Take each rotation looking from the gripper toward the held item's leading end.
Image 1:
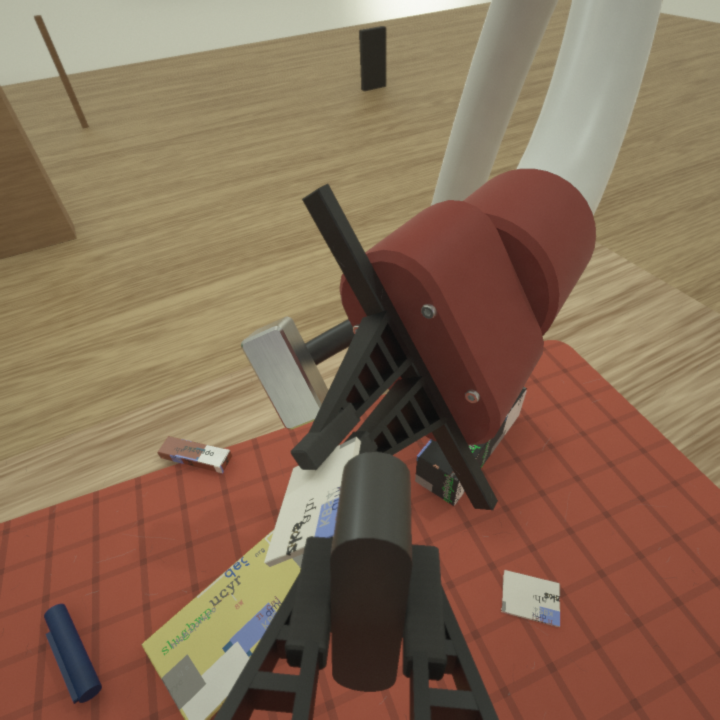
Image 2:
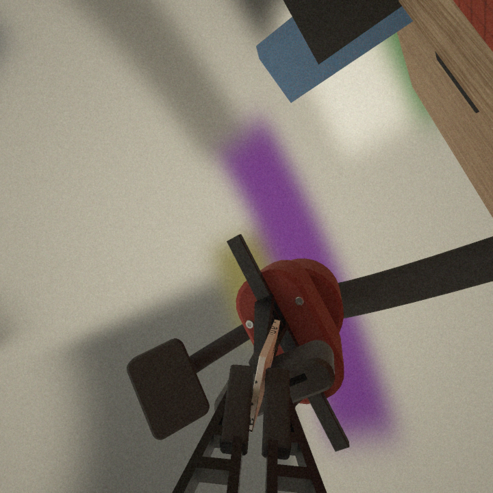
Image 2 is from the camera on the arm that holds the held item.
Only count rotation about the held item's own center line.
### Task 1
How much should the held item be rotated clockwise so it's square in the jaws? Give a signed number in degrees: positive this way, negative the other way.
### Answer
-7
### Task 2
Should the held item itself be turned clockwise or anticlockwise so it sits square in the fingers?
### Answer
anticlockwise
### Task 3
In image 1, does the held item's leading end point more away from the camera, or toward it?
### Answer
toward
